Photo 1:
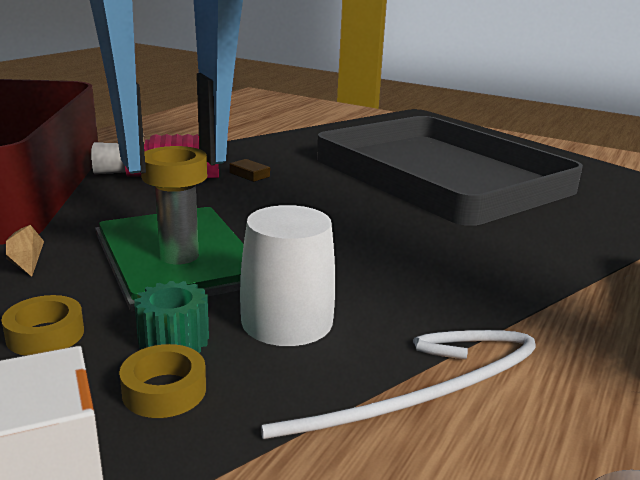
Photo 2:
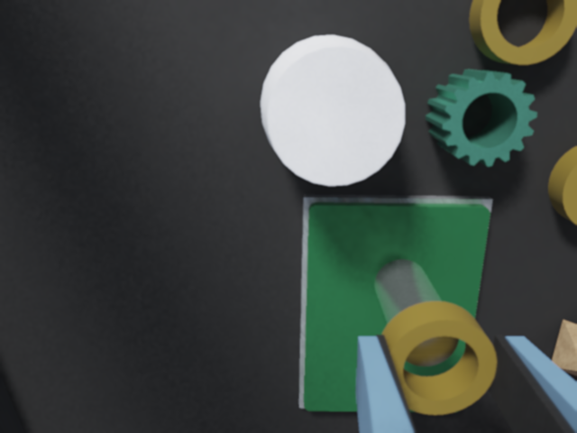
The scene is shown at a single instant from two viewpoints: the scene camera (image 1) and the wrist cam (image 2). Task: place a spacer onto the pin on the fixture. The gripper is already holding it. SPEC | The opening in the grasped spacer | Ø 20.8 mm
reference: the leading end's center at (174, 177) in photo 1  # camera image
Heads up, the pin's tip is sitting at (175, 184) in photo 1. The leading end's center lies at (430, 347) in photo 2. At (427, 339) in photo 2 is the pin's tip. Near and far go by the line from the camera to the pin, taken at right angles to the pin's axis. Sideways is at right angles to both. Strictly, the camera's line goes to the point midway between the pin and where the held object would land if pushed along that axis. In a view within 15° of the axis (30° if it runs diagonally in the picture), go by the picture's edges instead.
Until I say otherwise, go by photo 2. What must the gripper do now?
It's lined up and straight, so push it straight on.
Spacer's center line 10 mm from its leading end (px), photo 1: (173, 157)
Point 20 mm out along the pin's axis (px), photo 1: (173, 144)
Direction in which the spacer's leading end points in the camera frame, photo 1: [-0.03, 0.91, 0.42]
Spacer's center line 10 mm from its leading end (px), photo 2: (439, 367)
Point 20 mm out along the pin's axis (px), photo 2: (446, 380)
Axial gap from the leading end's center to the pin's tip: 0.4 cm
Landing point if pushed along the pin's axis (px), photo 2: (426, 340)
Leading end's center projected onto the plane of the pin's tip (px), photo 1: (175, 184)
